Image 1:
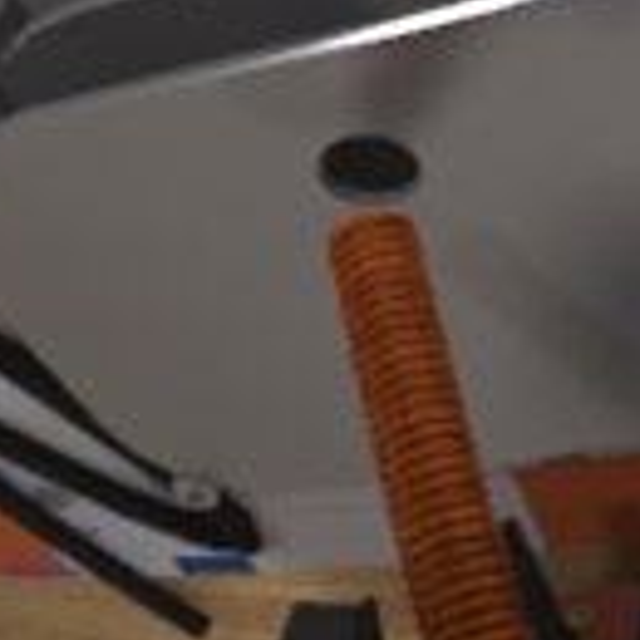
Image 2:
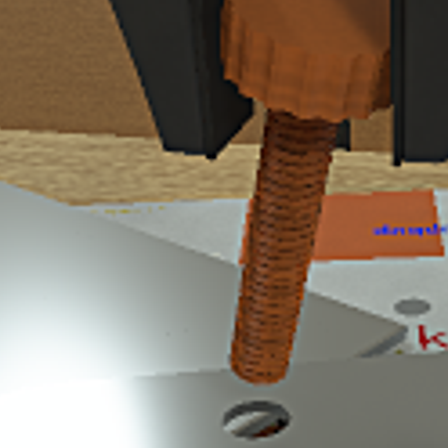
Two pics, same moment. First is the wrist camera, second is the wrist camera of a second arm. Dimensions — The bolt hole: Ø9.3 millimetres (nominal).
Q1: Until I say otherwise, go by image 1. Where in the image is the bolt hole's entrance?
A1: [369, 172]

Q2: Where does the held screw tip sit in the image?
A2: [371, 235]

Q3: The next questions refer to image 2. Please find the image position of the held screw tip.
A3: [258, 365]

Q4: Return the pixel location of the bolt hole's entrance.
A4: [256, 419]

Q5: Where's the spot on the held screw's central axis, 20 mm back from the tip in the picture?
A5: [280, 241]

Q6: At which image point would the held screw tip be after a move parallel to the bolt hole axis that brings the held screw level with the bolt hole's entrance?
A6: [263, 417]

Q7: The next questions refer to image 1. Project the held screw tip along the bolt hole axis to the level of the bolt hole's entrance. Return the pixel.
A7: [378, 167]

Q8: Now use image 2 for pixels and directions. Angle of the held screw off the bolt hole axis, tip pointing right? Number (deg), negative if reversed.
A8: -11.1

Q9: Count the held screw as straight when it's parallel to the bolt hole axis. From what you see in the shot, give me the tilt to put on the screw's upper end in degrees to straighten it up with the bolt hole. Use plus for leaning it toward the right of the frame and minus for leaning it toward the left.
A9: -11.1°

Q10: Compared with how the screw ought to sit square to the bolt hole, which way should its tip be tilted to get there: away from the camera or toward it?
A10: Toward it

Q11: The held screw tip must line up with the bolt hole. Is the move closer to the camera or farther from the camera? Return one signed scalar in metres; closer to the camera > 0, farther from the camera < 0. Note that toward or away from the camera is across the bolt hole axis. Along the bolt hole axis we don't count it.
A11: 0.0003
